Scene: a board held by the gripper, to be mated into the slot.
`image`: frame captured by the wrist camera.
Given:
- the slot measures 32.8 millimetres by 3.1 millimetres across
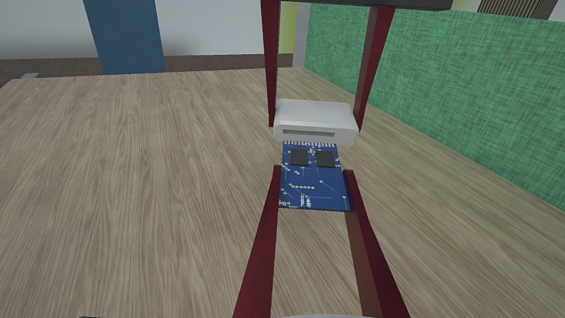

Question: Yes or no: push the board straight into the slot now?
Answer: Yes. It's lined up and straight, so push it straight in.
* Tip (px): (309, 142)
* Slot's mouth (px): (308, 133)
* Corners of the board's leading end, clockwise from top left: (283, 140), (335, 143), (335, 145), (283, 142)
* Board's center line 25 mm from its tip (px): (311, 169)
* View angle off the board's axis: 33.0°
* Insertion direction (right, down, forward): [0.04, -0.58, 0.81]
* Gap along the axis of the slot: 11.2 mm
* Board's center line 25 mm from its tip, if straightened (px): (311, 169)
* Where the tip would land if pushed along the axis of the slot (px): (308, 133)
